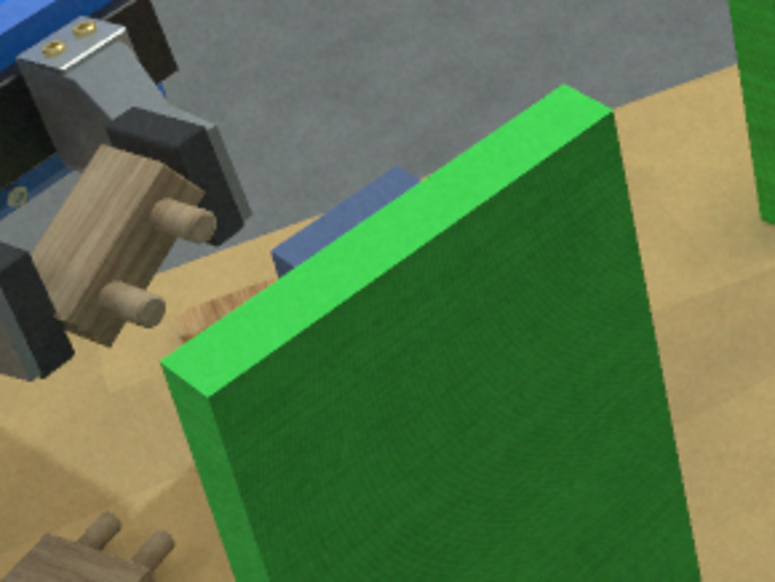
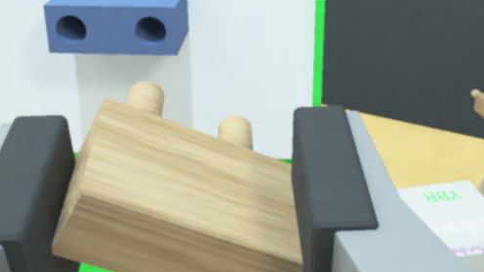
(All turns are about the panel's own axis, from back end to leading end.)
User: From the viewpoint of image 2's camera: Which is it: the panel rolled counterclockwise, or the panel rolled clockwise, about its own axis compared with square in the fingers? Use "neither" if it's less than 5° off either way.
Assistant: Clockwise
